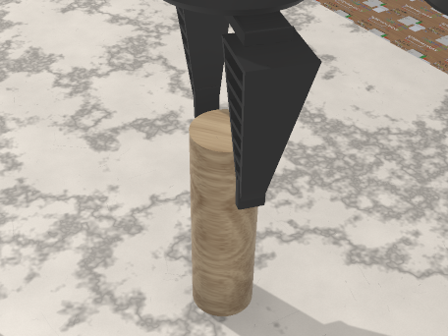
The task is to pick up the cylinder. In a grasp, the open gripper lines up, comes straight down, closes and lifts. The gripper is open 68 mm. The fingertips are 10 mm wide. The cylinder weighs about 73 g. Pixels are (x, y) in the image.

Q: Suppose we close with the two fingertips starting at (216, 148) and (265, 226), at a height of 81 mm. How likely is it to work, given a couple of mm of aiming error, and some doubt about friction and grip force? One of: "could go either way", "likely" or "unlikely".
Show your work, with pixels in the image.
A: Way in: clear.
The fingers overlap it by 39 mm from their tips.
Width at the pads: 35 mm
Once gripped, the pads press on it about 15° from head-on.
Weight: about 73 g
Center of mass: (224, 220), 9 mm horizontally from the middle of where it's gripped
The pads can hold that.
Answer: likely
